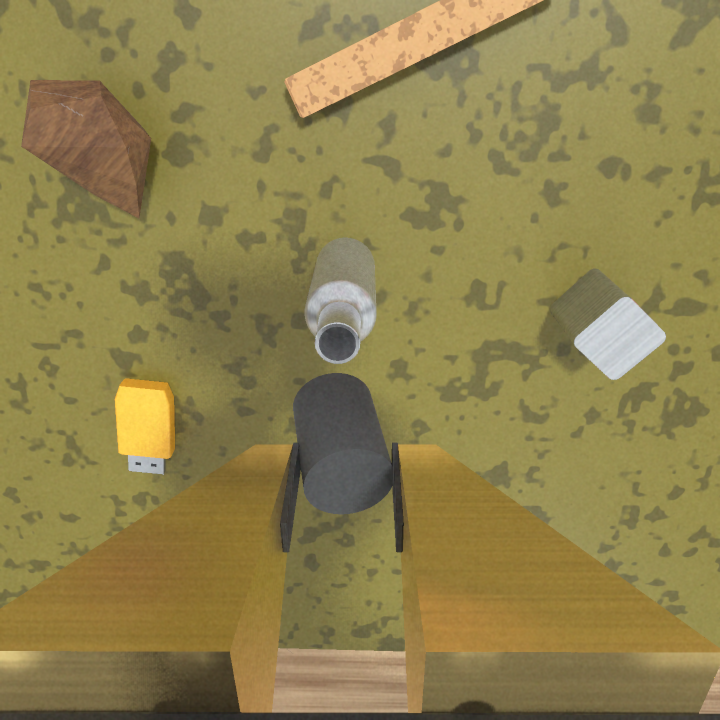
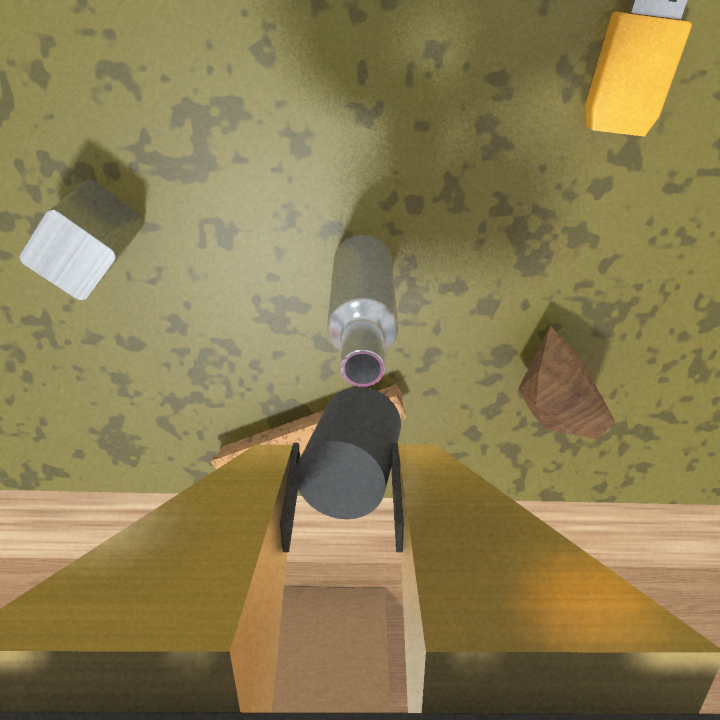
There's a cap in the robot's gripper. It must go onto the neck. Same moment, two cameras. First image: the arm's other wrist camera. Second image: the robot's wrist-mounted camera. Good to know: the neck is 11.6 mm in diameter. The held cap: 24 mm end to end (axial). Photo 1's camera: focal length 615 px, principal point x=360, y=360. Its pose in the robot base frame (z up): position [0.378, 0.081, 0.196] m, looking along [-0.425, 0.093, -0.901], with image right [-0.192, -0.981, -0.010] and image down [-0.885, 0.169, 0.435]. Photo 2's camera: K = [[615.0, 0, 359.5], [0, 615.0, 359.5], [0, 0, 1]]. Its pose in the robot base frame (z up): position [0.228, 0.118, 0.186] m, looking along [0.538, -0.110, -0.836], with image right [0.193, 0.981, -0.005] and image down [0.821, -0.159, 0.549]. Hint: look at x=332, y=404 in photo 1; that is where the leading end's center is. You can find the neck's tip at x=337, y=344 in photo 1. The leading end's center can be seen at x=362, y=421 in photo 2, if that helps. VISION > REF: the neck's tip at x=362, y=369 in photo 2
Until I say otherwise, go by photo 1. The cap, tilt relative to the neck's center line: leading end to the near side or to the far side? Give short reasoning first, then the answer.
Leading end at x=332, y=404
20 mm back along its center line: x=346, y=469
If it were straight, that would be at x=327, y=456
The difference has a component of 12.8 px to the far side
At about 4.31 px/mm, that's 12.8 / 4.31 = 3.0 mm
Its tail end leans asin(3.0 / 20) = 9° that way, so its leading end points to the near side
Answer: Near side
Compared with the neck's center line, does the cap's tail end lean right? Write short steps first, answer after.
Leading end at x=332, y=404
20 mm back along its center line: x=346, y=469
If it were straight, that would be at x=327, y=456
The difference has a component of 20.7 px right
At about 5.21 px/mm, that's 20.7 / 5.21 = 4.0 mm
Its tail end leans asin(4.0 / 20) = 12° that way, so its leading end points left
Answer: Yes
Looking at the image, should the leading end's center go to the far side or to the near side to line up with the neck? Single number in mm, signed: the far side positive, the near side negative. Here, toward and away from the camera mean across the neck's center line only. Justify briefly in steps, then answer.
Photo 1: leading end at x=332, y=404, neck at x=337, y=344
Photo 2: leading end at x=362, y=421, neck at x=362, y=369
Let g be the gap along the axis, d the offset away from photo 1's camera, and s the offset to the right in photo 1
s ≈ 0.3 mm
In photo 1 it looks 13.2 mm out along the axis: 0.41 g + 0.91 d = 13.2
In photo 2 it looks 11.7 mm out along the axis: 0.56 g - 0.82 d - 0.09 s = 11.7
Solving: g = 25.4 mm, d = 3.1 mm
Answer: -3.1
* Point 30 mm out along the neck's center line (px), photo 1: x=331, y=402
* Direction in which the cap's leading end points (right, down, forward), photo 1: [-0.17, -0.57, 0.80]
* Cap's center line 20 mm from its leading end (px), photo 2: x=343, y=470
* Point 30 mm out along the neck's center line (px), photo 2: x=362, y=445
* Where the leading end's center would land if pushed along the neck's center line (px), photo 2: x=362, y=359
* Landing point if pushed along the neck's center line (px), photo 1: x=337, y=354
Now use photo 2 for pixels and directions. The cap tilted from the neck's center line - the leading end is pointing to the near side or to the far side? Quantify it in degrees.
Far side, 10 degrees
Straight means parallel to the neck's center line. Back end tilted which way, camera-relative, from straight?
Toward the camera.
